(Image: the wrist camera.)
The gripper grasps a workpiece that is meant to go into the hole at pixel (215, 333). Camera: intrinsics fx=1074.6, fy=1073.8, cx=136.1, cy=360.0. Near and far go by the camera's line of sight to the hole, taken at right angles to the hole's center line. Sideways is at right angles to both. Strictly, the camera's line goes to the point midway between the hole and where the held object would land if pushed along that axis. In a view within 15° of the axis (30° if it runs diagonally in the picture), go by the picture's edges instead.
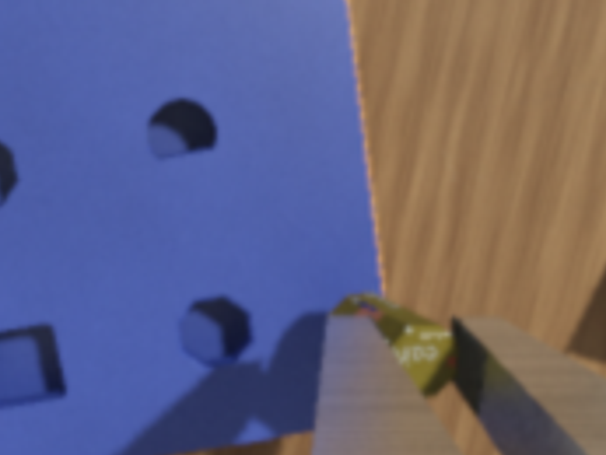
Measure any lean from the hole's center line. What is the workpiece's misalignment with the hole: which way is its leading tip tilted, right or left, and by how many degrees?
Left, 11 degrees

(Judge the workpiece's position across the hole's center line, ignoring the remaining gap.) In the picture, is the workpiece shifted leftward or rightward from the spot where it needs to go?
It's shifted rightward.

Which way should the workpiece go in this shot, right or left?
It should go left.

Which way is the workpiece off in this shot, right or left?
It's off to the right.
